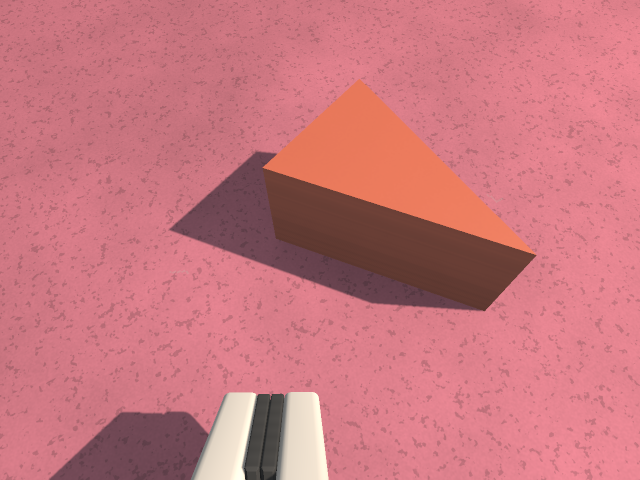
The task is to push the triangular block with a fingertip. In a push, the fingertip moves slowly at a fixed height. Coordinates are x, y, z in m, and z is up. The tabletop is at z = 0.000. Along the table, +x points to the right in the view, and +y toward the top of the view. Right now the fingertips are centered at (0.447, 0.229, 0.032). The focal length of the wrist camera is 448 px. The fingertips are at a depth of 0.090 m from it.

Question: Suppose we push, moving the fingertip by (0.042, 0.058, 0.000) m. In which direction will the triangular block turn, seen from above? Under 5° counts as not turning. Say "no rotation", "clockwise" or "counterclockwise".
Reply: counterclockwise

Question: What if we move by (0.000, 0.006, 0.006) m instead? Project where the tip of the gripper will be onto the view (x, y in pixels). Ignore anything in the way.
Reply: (271, 382)

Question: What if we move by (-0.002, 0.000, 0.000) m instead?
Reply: (263, 421)
